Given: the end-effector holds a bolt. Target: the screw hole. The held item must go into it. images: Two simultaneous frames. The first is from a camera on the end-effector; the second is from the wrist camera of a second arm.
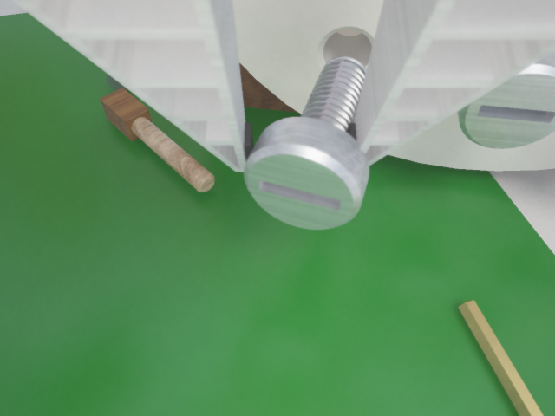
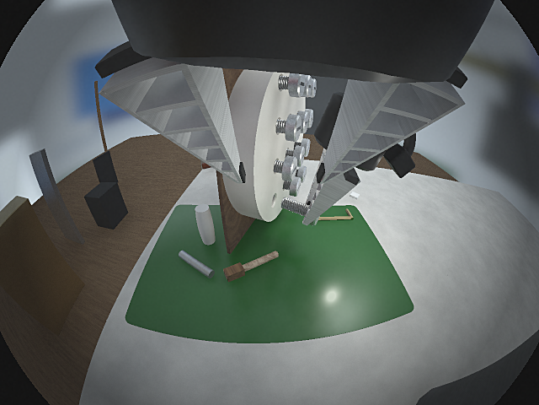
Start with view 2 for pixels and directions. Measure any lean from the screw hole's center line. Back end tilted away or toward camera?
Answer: toward
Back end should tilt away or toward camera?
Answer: away
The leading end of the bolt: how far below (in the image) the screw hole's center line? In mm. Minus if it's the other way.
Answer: 0
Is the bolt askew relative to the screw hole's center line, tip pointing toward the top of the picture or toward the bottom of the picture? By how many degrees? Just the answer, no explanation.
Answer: up, 6°
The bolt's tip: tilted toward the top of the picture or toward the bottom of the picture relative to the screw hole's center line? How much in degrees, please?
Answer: up, 6°
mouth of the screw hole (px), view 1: (347, 55)
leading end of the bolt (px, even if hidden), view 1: (345, 77)
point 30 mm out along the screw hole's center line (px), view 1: (342, 112)
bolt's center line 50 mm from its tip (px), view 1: (299, 193)
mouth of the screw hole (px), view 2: (274, 200)
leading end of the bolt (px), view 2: (283, 202)
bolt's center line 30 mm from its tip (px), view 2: (303, 209)
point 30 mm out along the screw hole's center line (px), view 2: (295, 205)
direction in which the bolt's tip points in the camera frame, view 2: [-0.87, -0.31, 0.39]
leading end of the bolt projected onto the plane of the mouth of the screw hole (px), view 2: (274, 200)
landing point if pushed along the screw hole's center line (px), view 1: (347, 55)
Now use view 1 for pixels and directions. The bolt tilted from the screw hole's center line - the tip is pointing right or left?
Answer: right
